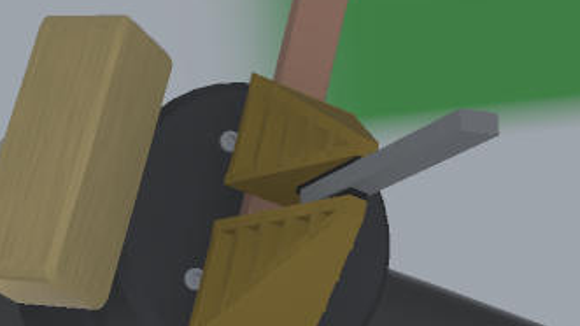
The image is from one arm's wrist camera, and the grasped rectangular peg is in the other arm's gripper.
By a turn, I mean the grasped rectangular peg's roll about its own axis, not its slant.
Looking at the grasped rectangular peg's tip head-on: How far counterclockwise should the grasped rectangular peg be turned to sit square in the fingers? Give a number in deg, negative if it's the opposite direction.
-15.0

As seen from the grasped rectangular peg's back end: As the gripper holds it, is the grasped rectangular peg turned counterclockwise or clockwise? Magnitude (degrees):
Clockwise, 15.0 degrees
